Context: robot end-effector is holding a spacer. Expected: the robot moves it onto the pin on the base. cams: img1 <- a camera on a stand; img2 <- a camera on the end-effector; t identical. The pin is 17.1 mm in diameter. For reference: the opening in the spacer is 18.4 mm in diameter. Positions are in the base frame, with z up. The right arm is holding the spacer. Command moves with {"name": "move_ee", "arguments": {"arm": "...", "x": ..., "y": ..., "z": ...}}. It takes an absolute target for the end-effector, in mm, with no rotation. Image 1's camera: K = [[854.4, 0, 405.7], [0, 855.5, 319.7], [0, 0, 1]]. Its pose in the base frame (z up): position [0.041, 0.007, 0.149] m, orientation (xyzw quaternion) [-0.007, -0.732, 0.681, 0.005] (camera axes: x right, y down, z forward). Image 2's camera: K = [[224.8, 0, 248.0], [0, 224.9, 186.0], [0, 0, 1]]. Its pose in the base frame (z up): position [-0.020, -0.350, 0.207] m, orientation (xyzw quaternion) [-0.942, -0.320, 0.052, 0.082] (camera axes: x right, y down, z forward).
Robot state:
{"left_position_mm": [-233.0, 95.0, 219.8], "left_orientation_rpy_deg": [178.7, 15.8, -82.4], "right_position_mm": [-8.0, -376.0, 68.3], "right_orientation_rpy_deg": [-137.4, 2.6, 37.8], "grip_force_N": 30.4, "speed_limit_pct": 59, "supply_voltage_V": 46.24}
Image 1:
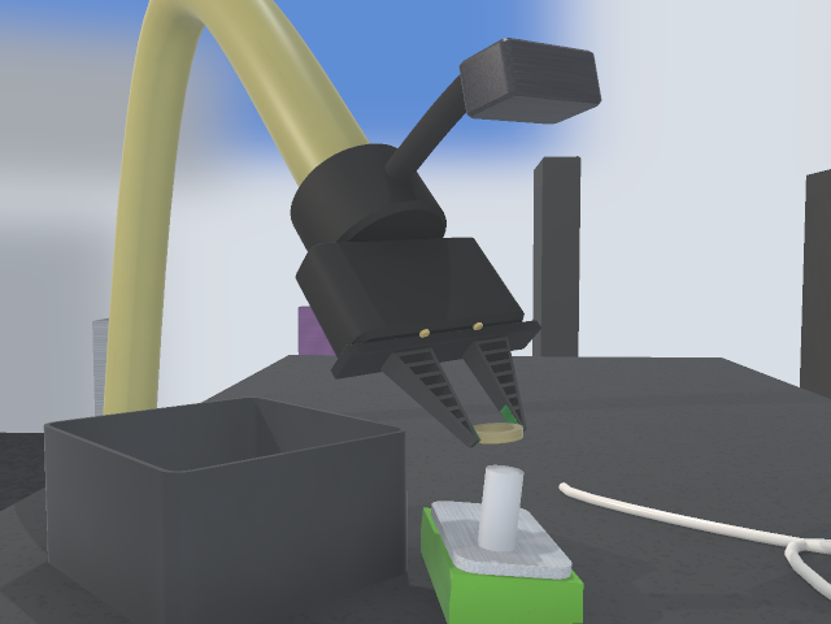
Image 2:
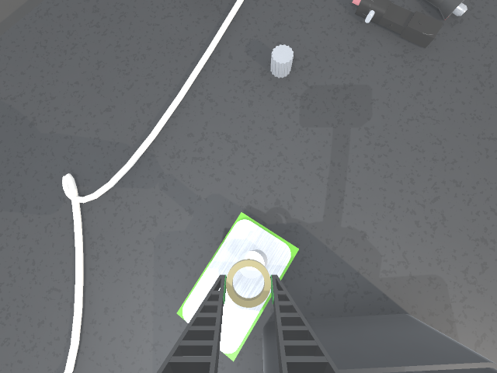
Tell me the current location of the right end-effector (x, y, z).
[-8.0, -376.0, 68.3]

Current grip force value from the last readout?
30.4 N
